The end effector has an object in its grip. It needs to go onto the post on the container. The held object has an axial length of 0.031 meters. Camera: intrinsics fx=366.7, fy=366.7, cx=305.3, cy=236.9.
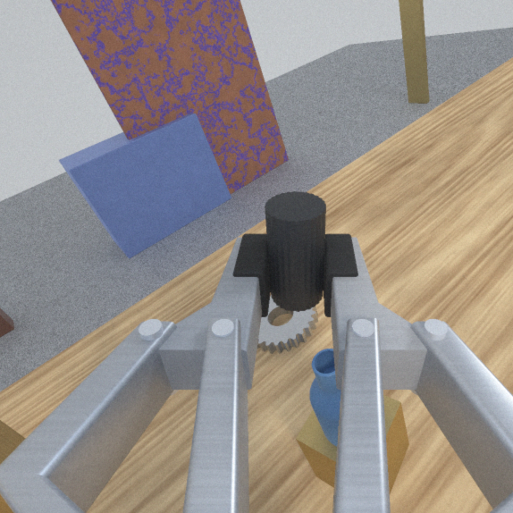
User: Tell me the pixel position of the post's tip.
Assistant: (327, 361)
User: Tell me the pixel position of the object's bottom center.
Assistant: (297, 292)
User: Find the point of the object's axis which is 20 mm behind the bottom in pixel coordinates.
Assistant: (296, 239)
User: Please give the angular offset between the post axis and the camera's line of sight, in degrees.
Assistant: 38
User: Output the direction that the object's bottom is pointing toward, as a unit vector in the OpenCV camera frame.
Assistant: [0.00, 0.83, 0.56]
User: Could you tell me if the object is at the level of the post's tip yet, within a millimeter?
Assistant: No
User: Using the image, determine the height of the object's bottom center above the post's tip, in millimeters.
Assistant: 29.5
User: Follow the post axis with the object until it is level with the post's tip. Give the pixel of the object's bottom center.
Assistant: (319, 352)
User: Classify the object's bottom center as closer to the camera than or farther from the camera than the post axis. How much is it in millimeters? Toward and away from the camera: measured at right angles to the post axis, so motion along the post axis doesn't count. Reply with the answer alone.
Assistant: 5.0 mm farther
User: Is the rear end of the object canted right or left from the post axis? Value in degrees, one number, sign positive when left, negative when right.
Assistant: -14
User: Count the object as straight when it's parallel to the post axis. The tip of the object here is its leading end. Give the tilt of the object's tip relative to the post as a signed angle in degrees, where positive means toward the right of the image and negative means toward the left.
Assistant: -14°
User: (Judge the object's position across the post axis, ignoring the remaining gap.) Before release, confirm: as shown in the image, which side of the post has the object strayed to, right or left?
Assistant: Left
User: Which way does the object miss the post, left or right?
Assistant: left
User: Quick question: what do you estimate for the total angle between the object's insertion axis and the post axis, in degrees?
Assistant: 15
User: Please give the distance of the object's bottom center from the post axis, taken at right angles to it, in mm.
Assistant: 5.2
